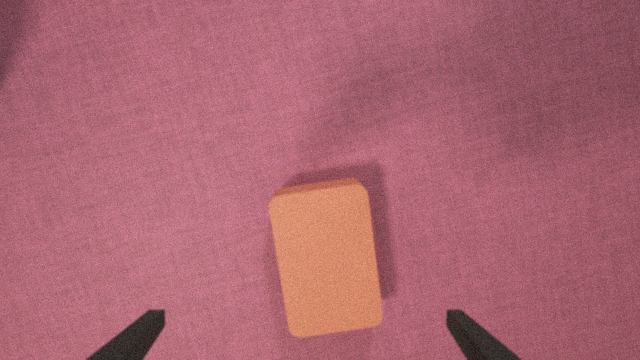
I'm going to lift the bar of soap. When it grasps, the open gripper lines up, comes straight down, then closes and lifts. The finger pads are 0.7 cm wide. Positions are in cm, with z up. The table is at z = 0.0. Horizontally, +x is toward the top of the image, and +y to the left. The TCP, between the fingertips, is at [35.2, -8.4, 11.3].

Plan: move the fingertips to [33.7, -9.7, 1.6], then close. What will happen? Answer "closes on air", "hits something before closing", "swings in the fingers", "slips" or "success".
success

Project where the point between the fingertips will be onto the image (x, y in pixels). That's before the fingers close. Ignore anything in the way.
[330, 257]

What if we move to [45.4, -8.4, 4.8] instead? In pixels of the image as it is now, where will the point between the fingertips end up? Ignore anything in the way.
[307, 48]

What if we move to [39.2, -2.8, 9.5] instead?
[158, 195]
